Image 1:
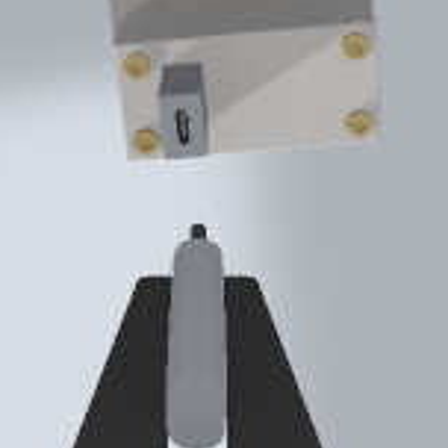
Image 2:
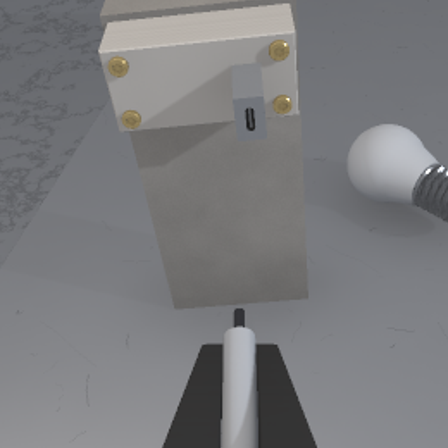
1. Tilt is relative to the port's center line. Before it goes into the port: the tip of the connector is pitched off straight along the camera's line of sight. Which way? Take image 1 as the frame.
Toward the lens

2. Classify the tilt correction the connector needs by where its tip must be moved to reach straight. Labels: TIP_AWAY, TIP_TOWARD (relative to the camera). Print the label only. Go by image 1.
TIP_AWAY

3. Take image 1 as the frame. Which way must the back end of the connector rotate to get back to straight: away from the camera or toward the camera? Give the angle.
Toward the camera, 2°

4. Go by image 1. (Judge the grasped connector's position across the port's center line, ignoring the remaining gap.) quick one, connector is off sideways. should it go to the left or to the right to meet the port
to the left

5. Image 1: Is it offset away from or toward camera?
Toward

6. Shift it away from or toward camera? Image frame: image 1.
Away
